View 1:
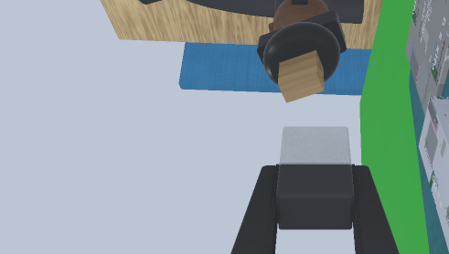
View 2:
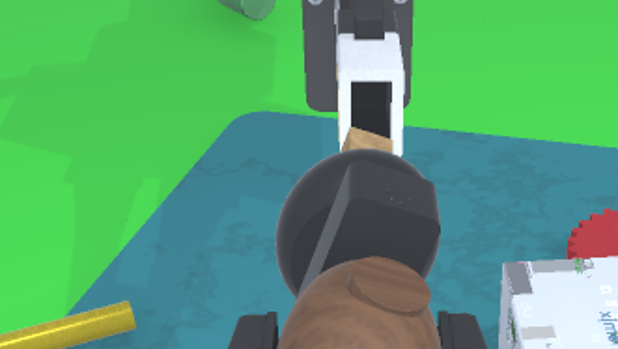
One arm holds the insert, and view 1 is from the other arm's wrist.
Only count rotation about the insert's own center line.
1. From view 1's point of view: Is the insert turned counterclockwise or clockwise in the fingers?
Counterclockwise
